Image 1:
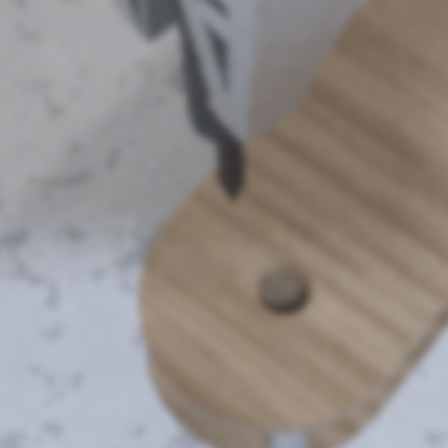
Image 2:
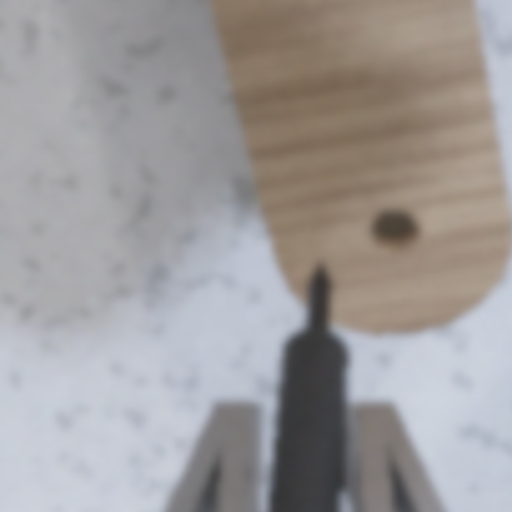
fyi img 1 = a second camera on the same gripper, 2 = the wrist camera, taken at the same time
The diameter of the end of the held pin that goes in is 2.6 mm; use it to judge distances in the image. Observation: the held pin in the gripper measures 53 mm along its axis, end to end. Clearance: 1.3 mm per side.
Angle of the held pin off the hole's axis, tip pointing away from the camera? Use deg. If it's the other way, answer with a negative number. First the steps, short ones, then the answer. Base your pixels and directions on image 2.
If it were straight, the held pin would be seen about 35° from end-on
It's seen about 34° from end-on
Its back end leans 35 - 34 = 1° towards the camera, so its tip points away from the camera
So: 1

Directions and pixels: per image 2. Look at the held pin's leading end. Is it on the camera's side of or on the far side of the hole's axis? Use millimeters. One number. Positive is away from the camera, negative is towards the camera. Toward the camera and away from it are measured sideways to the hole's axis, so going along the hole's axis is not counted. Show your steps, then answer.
Image 2: tip at (321, 262), hole at (394, 231)
Image 1: tip at (233, 201), hole at (283, 288)
Let g be the gap along the axis, d the offset away from image 2's camera, and s the offset to the right in image 2
s ≈ -7.6 mm
In image 2 it looks 2.5 mm out along the axis: 0.56 g + 0.83 d + 0.03 s = 2.5
In image 1 it looks 7.8 mm out along the axis: 0.39 g - 0.66 d - 0.64 s = 7.8
Solving: g = 6.1 mm, d = -0.8 mm
So: -0.8

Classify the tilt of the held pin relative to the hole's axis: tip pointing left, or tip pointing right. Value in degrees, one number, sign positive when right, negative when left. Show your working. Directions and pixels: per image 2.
Tip at (321, 262)
30 mm back along its center line: (308, 454)
If it were straight, that would be at (325, 458)
The difference has a component of 16.8 px left
At about 11.47 px/mm, that's 16.8 / 11.47 = 1.5 mm
Its back end leans asin(1.5 / 30) = 3° that way, so its tip points right
So: 3
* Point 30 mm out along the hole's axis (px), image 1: (289, 133)
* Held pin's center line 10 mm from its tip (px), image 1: (229, 144)
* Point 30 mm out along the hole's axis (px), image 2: (409, 417)
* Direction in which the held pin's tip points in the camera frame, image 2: [0.05, -0.47, 0.88]
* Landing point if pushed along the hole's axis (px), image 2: (321, 228)
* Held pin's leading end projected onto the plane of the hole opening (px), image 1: (234, 229)
